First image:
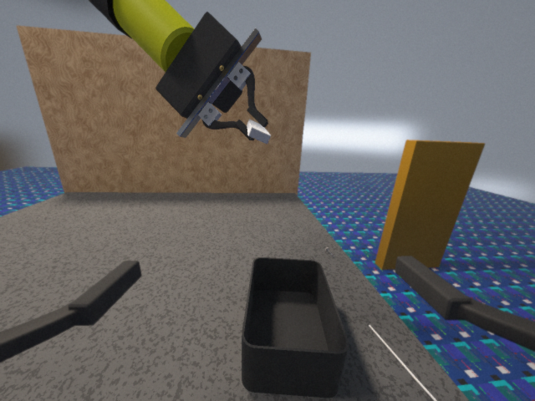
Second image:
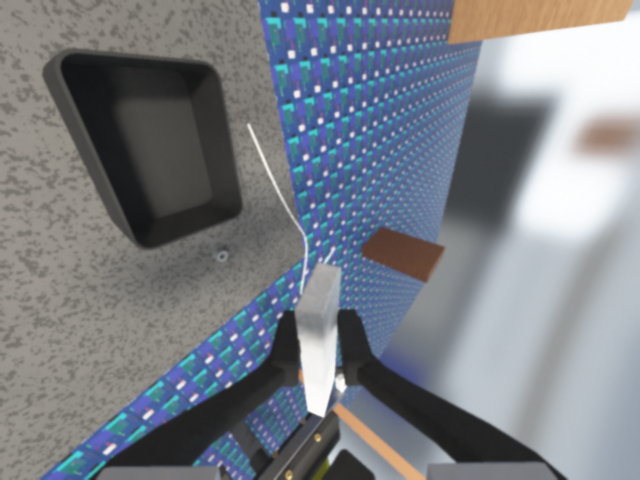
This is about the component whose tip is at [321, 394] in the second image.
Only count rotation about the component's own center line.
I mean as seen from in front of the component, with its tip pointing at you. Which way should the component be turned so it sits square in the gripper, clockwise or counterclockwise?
Clockwise
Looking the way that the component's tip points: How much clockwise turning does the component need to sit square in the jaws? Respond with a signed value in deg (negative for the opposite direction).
-20
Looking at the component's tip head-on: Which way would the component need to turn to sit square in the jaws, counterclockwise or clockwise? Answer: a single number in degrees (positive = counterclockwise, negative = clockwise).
-20
